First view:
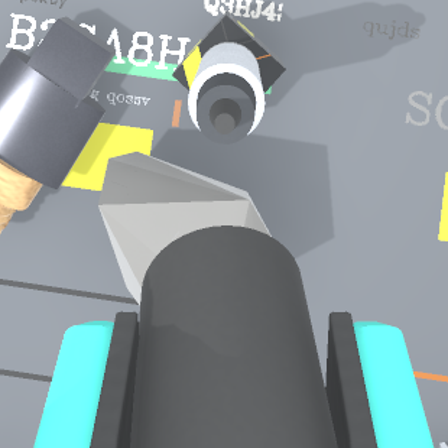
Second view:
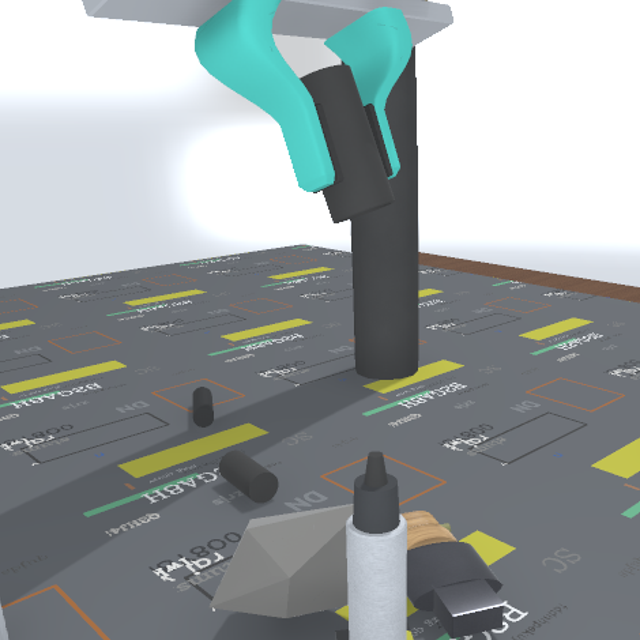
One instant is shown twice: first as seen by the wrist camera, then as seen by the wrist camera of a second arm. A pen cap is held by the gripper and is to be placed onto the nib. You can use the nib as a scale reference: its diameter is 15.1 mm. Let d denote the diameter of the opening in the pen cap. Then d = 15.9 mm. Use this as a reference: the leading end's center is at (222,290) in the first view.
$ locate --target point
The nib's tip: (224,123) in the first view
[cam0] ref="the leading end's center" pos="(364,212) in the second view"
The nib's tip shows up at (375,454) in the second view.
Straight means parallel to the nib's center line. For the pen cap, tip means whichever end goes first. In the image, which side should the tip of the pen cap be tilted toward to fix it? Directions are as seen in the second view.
Left

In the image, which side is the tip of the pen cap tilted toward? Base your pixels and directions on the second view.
Right
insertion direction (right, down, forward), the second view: [0.01, 0.93, 0.36]
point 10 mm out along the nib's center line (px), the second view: (375,424)
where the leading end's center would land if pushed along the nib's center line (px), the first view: (229,133)

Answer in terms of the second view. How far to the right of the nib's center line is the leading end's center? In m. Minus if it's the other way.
-0.0023
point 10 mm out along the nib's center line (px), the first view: (223,135)

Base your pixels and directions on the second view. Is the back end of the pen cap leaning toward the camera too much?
No

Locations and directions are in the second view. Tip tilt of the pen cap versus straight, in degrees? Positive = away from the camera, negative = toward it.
-10°

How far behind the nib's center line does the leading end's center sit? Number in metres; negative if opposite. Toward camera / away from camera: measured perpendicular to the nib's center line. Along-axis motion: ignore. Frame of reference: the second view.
0.0005
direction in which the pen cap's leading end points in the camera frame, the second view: [0.33, 0.92, 0.19]
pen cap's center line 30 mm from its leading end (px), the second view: (326,102)
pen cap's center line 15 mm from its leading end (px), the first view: (231,422)
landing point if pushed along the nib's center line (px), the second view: (368,453)

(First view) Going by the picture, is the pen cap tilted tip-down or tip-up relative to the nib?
tip-up

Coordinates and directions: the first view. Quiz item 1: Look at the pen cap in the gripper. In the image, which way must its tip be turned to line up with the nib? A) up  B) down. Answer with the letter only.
B
